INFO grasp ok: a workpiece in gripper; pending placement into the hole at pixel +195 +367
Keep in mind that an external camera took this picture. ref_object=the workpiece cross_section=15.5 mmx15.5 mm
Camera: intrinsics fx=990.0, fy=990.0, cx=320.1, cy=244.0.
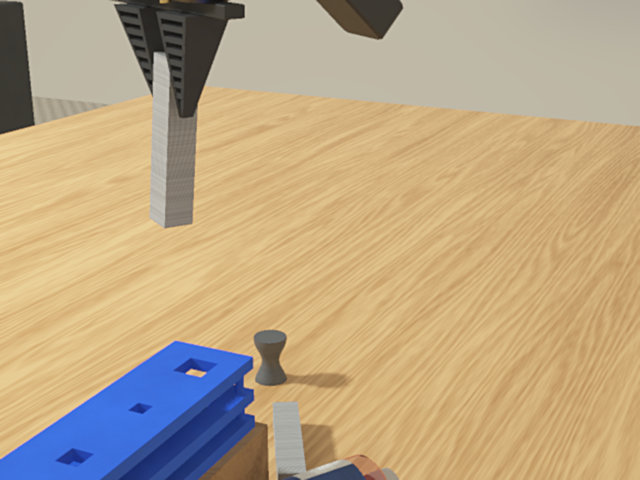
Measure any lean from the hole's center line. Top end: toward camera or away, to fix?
away
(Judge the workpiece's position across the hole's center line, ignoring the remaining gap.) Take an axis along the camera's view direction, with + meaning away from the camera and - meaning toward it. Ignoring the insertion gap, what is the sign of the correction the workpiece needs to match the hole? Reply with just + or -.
-
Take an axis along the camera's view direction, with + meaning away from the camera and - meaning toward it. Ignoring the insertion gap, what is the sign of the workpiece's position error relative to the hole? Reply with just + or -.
+
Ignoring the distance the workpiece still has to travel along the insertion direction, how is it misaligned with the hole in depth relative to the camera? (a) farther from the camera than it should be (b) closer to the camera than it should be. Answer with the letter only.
a
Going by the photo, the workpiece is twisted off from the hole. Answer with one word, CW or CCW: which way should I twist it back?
CCW
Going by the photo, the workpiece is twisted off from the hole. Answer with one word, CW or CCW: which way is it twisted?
CW
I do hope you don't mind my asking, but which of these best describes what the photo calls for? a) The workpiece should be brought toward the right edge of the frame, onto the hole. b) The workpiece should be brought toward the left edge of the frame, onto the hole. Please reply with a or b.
a
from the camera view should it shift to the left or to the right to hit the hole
to the right
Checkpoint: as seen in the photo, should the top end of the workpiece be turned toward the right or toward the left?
left
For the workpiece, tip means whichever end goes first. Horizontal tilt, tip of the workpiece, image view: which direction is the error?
Left
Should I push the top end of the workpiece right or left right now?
Left
